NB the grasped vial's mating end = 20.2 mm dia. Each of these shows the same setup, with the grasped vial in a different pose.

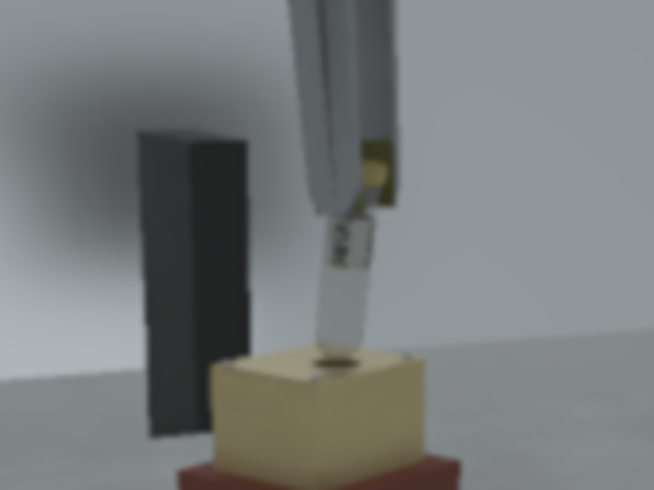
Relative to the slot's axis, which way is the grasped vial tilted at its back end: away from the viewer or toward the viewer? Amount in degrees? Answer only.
Toward, 3°
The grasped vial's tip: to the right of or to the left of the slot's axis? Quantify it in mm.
Right, 0.1 mm
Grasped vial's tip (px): (336, 358)
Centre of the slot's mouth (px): (336, 363)

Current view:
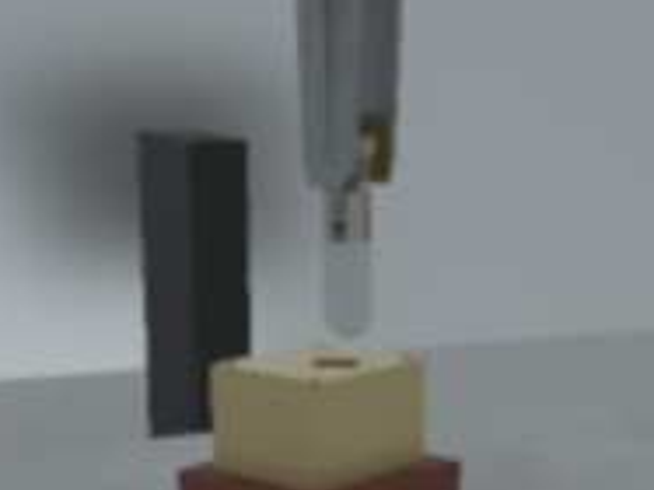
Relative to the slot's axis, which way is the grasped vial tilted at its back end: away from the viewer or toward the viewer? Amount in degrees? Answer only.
Away, 1°
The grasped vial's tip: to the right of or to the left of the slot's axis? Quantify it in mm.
Right, 5.2 mm
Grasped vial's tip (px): (348, 337)
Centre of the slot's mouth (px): (336, 363)

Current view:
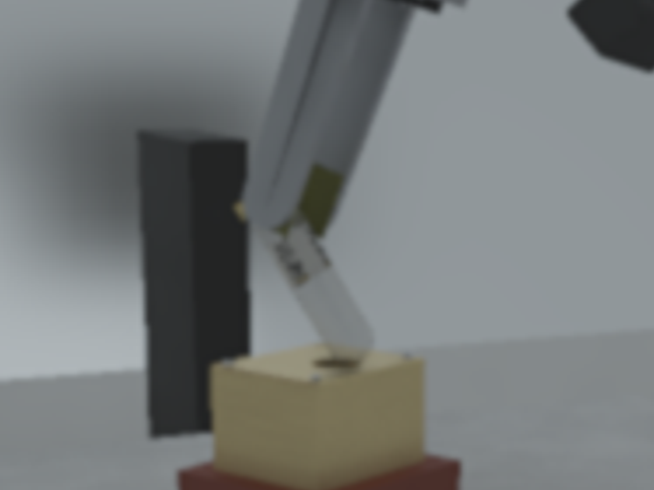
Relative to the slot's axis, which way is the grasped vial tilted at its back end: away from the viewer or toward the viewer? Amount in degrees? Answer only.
Away, 5°
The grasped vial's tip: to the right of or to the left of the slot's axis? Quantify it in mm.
Right, 10.8 mm
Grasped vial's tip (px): (362, 360)
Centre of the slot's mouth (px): (336, 363)

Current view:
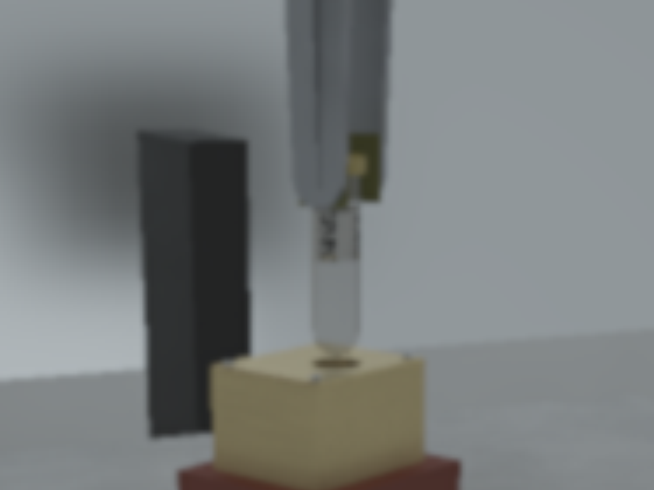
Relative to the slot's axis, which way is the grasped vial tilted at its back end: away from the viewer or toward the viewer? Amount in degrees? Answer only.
0°
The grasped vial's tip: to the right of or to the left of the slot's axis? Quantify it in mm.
0.0 mm
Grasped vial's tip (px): (336, 354)
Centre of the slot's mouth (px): (336, 363)

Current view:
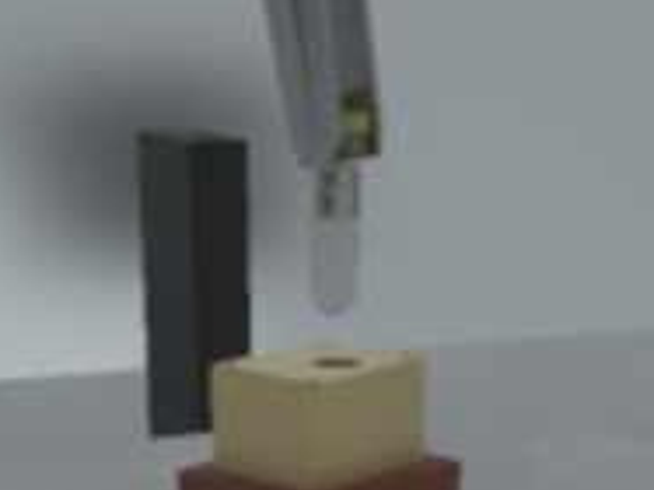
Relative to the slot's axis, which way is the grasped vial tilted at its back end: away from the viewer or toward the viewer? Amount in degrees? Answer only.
Away, 3°
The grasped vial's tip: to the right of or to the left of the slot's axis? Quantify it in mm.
Left, 1.7 mm
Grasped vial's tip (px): (332, 314)
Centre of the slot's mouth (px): (336, 363)
